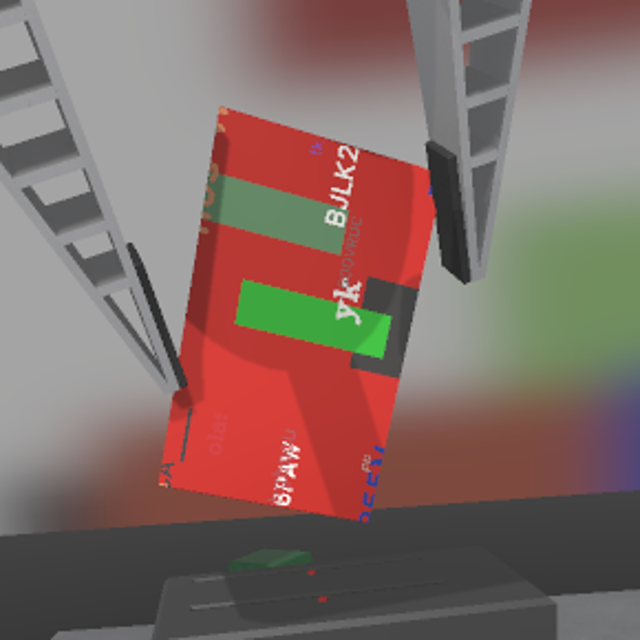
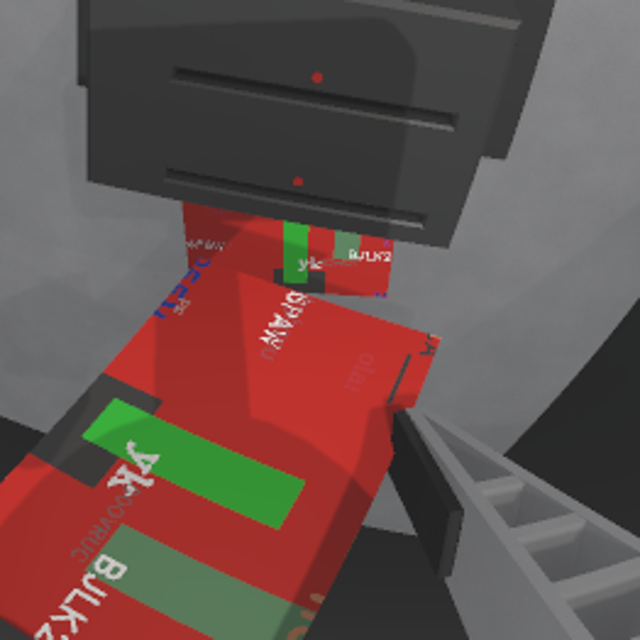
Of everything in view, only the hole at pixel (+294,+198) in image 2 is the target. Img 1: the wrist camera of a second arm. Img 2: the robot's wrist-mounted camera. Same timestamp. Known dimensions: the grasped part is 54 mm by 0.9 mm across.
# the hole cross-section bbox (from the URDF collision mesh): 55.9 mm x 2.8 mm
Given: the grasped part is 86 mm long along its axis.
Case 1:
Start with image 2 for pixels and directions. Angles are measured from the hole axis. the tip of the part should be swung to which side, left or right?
left
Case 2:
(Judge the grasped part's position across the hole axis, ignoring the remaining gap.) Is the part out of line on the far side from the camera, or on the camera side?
On the far side from the camera, 13.8 mm.
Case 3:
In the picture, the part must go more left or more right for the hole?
More left
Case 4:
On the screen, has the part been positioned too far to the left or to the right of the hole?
It has been positioned too far to the right.
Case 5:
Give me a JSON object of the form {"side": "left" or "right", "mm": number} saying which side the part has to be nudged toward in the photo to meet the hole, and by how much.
{"side": "left", "mm": 7.7}
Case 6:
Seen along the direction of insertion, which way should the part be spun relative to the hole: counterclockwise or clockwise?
It should be spun clockwise.
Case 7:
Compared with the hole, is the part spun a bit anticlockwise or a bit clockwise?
anticlockwise
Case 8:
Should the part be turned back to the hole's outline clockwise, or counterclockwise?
clockwise
